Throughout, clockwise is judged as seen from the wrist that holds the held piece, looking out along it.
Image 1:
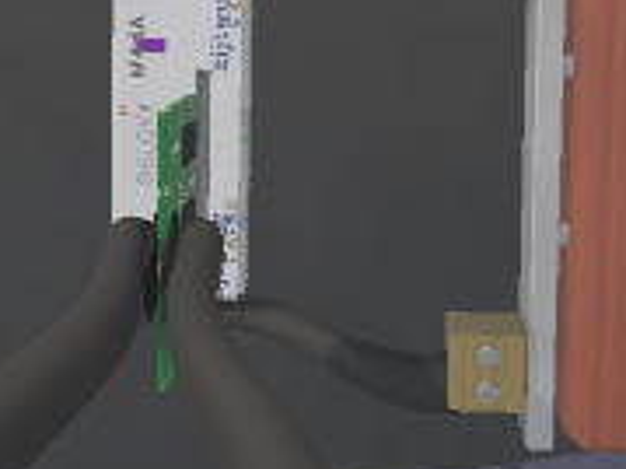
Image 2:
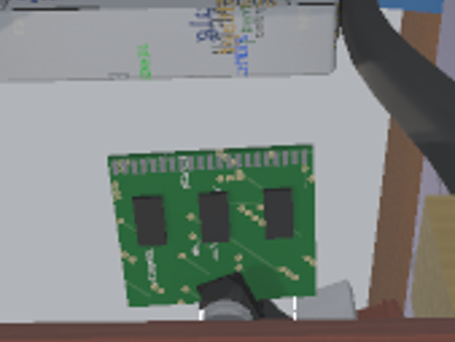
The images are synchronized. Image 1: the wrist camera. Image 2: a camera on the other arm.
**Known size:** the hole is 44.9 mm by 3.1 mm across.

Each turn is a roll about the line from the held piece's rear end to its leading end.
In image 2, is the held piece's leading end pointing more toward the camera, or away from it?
Toward
